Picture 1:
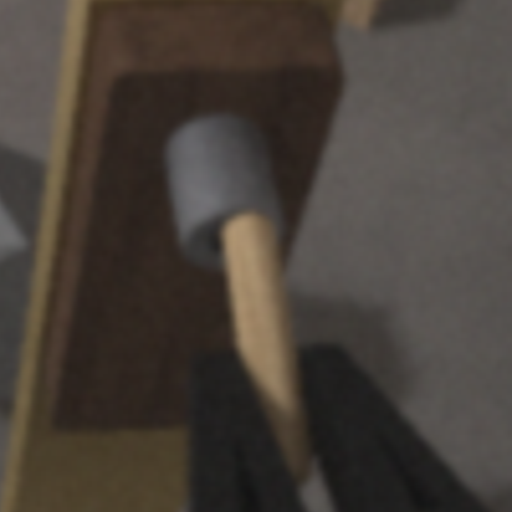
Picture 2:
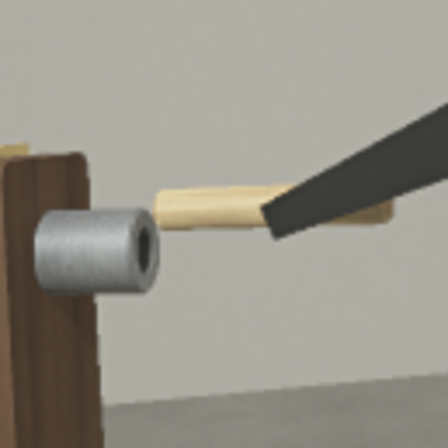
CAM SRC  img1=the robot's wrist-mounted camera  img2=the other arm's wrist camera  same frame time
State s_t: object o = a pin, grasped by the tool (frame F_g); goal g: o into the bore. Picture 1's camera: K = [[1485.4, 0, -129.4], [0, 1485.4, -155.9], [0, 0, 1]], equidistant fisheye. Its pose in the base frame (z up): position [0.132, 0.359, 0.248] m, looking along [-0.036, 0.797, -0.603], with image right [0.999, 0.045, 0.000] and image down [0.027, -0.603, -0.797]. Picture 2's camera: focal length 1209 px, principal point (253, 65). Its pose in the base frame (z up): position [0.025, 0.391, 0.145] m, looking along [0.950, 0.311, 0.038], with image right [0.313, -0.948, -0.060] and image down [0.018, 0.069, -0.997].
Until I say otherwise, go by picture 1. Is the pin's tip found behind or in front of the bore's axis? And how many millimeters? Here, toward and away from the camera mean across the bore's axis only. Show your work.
Picture 1: tip at (247, 224), bore at (233, 240)
Picture 2: tip at (158, 210), bore at (146, 250)
Let g be the gap along the axis, d the offset away from picture 1's camera, and s the offset to the right in picture 1
s ≈ 1.7 mm
In picture 1 it looks -1.2 mm out along the axis: 0.81 g + 0.59 d = -1.2
In picture 2 it looks -4.9 mm across the axis (down is positive): 0.91 d - 0.41 s = -4.9
Solving: g = 1.9 mm, d = -4.6 mm
=> in front, 4.6 mm
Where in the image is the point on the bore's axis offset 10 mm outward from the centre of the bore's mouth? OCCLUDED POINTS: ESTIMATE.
(249, 319)
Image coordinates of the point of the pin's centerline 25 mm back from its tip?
(280, 440)
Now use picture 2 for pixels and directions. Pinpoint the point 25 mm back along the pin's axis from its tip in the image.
(353, 203)
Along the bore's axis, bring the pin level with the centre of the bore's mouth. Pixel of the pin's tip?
(144, 210)
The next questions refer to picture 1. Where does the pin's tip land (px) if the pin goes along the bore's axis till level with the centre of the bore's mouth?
(244, 210)
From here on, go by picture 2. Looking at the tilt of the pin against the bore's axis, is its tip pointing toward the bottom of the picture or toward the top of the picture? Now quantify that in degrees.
0°
